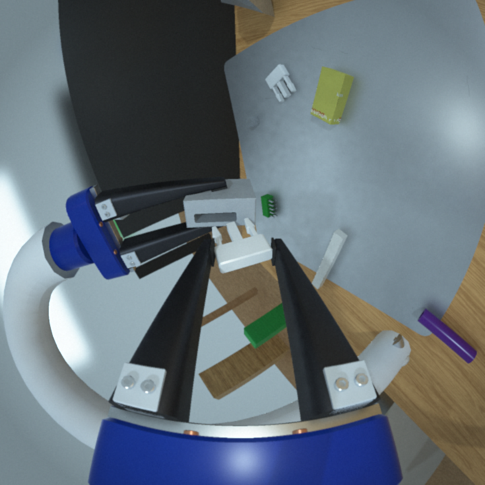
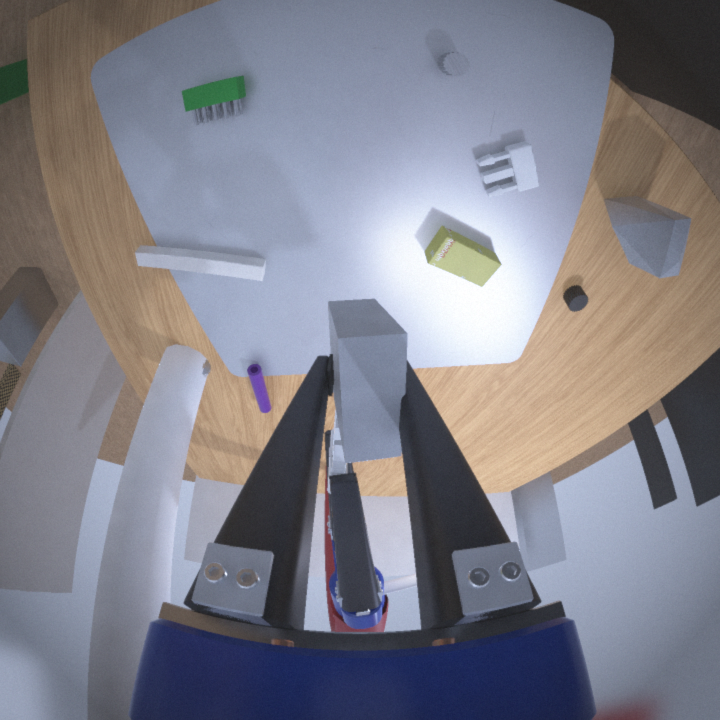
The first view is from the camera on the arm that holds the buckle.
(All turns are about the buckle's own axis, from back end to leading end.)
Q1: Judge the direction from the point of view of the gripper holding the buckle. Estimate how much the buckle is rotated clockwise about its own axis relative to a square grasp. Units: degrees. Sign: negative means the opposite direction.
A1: -6

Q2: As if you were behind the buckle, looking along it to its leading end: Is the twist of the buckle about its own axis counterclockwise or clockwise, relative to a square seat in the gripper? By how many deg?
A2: Counterclockwise, 6°
